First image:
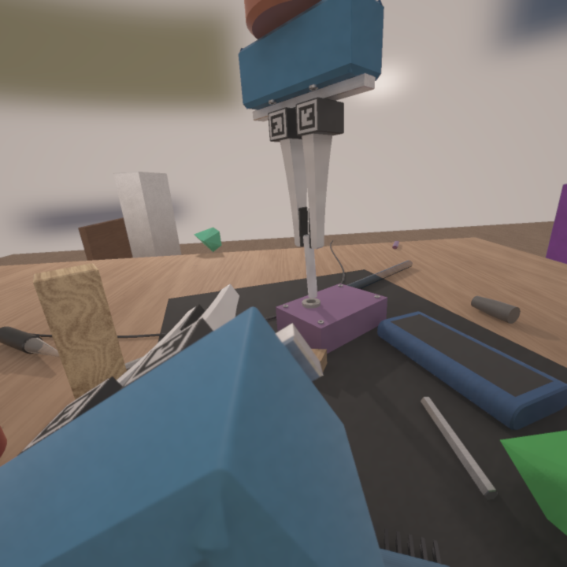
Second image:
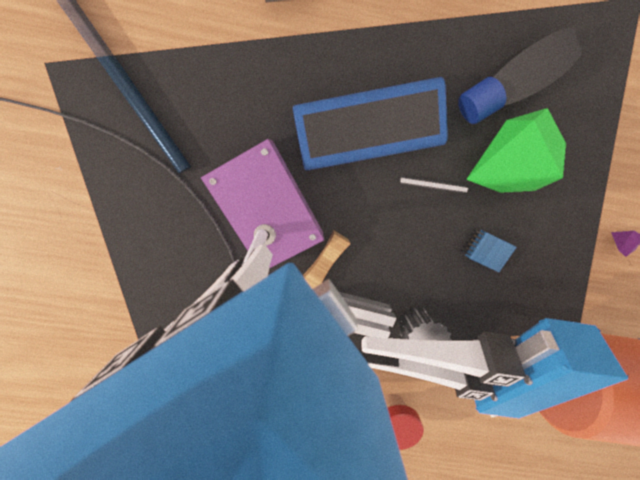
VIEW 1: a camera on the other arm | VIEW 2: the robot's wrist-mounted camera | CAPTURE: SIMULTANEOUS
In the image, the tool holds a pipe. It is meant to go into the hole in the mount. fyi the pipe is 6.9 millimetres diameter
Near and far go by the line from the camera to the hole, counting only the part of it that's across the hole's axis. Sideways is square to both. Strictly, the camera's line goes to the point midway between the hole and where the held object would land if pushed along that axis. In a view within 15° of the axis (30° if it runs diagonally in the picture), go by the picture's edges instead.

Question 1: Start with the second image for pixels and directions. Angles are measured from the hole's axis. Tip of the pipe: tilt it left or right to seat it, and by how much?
Right by 4°
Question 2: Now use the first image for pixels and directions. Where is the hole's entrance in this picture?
[311, 301]
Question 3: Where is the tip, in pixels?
[312, 296]
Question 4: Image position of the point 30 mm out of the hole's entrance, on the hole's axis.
[309, 263]
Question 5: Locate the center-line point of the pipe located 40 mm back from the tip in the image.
[308, 245]
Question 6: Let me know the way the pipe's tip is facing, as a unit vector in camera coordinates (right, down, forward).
[0.11, 0.92, 0.37]
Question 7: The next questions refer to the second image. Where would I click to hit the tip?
[261, 234]
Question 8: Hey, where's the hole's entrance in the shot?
[264, 235]
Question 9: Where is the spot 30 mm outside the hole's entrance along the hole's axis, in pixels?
[255, 250]
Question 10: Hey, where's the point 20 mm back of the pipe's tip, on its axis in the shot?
[257, 245]
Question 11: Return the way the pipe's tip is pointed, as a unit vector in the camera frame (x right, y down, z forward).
[-0.06, -0.35, 0.94]
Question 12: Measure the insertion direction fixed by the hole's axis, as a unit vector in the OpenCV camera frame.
[-0.02, -0.29, 0.96]
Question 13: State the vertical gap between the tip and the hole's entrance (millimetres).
3.7 mm
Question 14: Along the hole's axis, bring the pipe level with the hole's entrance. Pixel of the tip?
[262, 233]
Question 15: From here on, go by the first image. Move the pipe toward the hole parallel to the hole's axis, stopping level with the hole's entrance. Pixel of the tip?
[313, 300]
